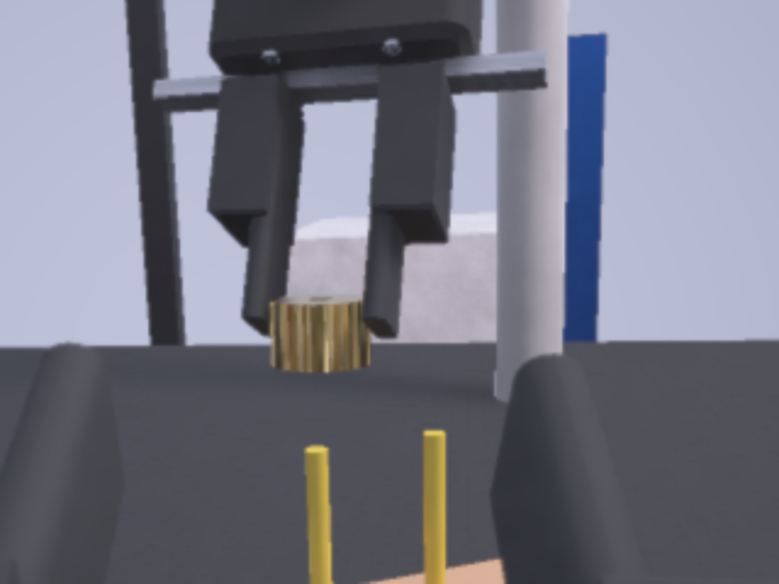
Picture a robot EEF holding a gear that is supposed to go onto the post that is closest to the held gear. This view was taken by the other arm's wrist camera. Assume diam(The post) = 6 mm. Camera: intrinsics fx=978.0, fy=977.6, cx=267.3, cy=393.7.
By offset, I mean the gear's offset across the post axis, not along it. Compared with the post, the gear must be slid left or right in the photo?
Left
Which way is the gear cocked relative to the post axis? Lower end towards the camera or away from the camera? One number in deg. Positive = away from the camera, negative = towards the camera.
-2
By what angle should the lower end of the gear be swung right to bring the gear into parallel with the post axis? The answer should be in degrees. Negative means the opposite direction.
0
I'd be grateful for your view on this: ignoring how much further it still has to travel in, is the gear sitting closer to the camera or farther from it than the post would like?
farther
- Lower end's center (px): (321, 363)
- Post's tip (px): (316, 449)
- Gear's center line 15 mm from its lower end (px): (320, 308)
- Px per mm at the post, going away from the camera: 1.1
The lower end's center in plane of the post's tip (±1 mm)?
No
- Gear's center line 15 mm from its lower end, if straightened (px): (319, 309)
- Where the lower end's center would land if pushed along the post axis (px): (324, 441)
